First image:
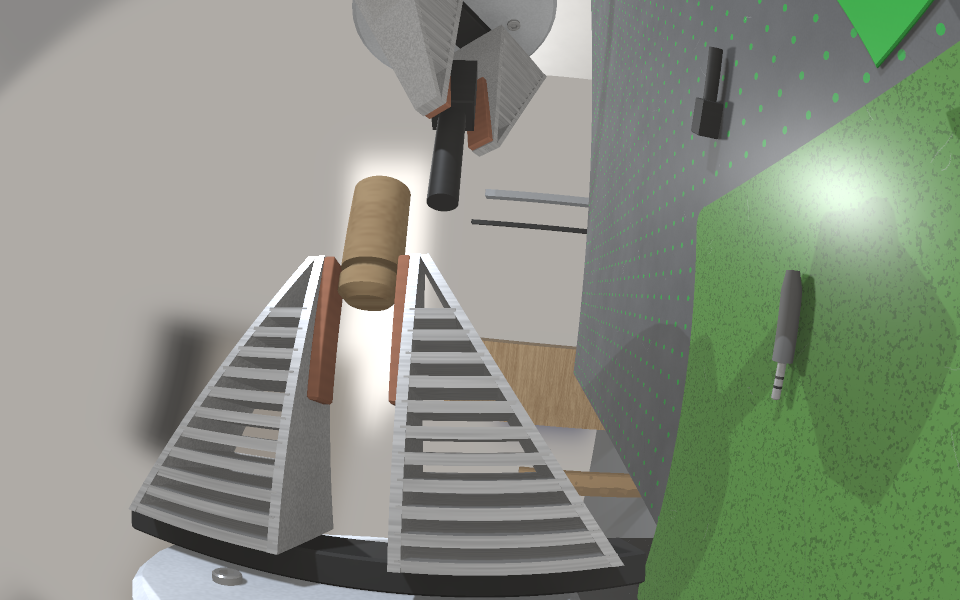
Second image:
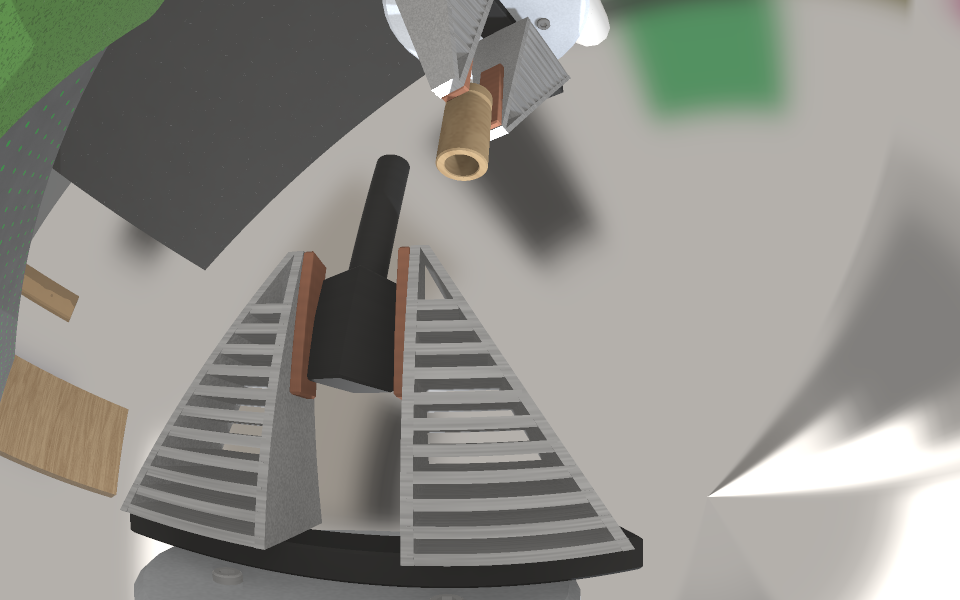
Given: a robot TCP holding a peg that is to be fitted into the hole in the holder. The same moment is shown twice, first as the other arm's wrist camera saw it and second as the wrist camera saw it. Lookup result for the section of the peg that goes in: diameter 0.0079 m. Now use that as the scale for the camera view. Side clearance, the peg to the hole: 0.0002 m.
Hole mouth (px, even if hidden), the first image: [382, 192]
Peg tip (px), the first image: [442, 202]
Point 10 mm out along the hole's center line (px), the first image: [388, 158]
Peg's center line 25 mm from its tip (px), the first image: [450, 129]
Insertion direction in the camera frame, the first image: [0.00, 0.93, -0.36]
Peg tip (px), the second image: [393, 165]
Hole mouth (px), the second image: [461, 166]
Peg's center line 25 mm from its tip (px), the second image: [370, 259]
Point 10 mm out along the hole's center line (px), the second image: [457, 199]
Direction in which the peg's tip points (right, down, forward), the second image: [0.08, -0.92, 0.39]
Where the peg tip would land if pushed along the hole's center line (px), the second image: [396, 153]
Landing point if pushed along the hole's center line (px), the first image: [441, 215]
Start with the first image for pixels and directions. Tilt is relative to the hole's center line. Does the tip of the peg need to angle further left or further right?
Further right
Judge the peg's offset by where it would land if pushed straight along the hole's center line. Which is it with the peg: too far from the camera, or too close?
Too far from the camera, 7.4 mm.
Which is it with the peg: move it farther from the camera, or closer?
Move it closer to the camera, 7.4 mm.
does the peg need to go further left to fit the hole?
yes
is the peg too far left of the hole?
no
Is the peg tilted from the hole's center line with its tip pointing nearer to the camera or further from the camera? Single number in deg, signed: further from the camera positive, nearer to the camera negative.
1
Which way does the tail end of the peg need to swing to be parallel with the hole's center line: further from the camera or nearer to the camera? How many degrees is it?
Further, 1°
